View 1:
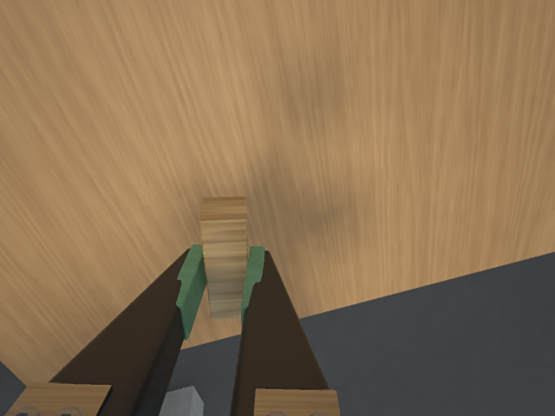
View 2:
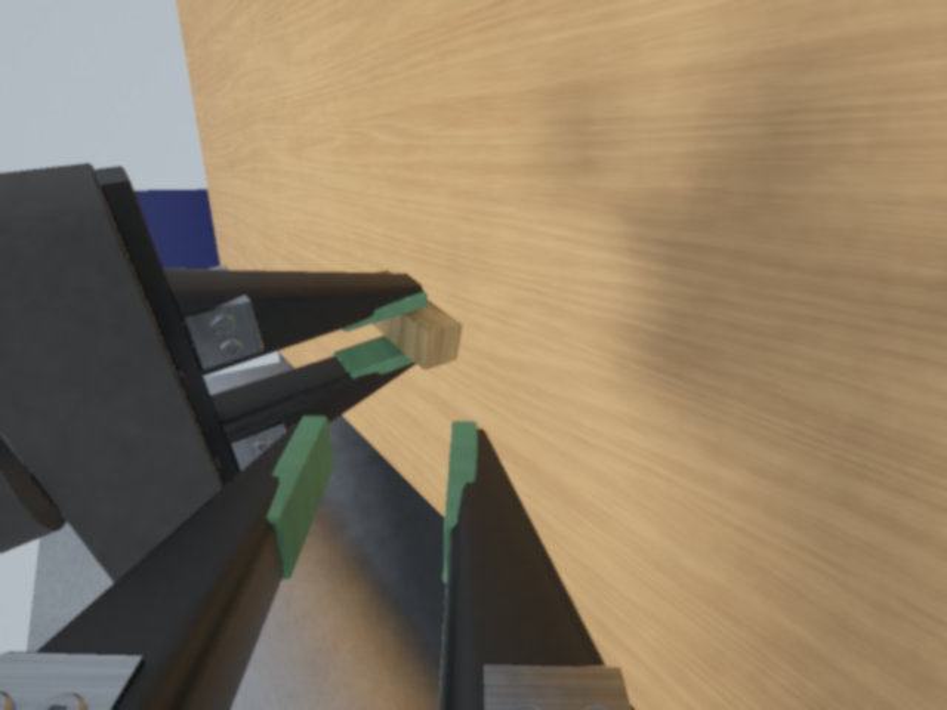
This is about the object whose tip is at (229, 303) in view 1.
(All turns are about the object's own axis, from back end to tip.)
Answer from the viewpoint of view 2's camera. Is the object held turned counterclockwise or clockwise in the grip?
Clockwise
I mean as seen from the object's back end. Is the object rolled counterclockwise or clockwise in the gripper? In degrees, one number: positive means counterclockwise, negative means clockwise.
+8
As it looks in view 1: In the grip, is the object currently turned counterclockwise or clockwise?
Counterclockwise
